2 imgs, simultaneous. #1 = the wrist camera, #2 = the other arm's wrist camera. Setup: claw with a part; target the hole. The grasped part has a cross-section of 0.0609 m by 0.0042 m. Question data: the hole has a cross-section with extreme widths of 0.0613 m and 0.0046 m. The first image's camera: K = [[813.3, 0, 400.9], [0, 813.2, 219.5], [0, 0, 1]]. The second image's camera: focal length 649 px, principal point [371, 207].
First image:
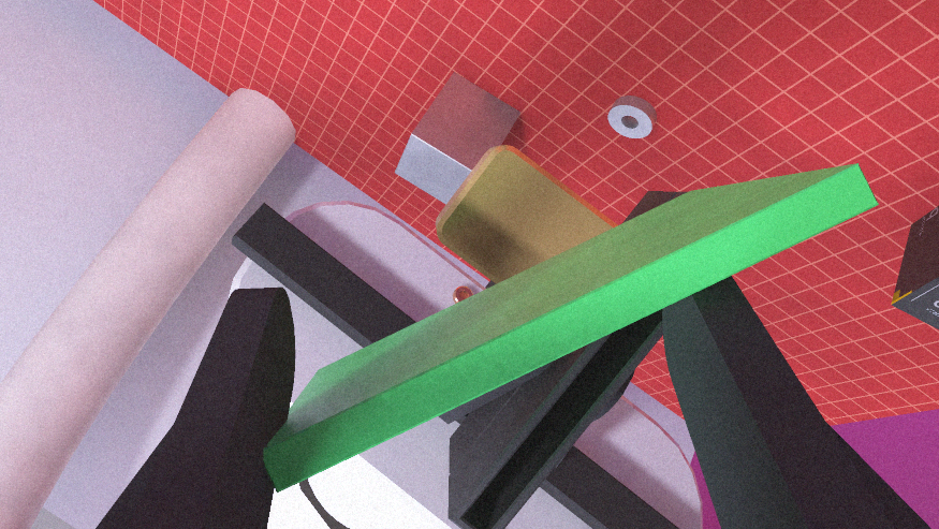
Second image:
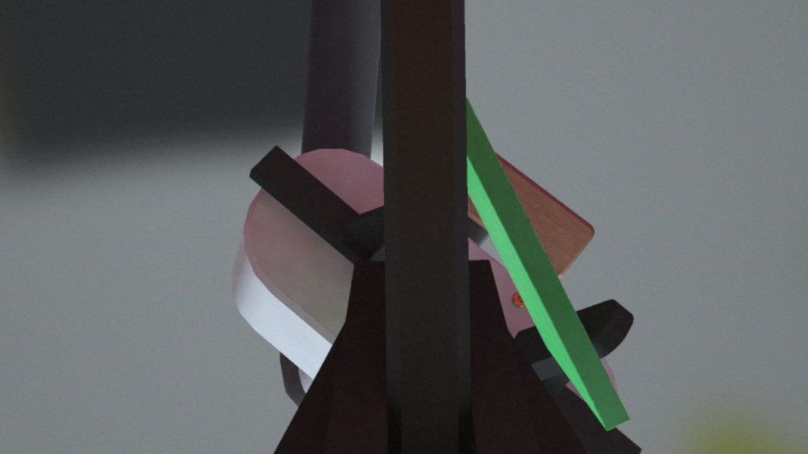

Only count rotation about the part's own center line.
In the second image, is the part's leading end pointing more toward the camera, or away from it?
toward
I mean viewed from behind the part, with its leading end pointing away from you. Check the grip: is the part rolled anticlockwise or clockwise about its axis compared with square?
anticlockwise
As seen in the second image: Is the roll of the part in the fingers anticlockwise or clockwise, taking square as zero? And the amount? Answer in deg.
23 deg clockwise
